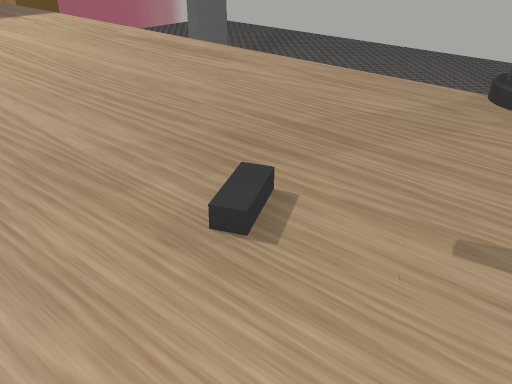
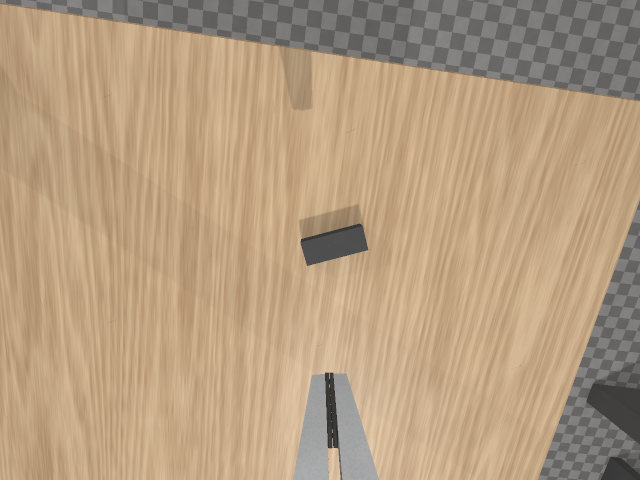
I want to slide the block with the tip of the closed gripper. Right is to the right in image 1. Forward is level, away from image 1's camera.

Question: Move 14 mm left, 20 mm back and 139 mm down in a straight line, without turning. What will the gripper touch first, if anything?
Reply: The table
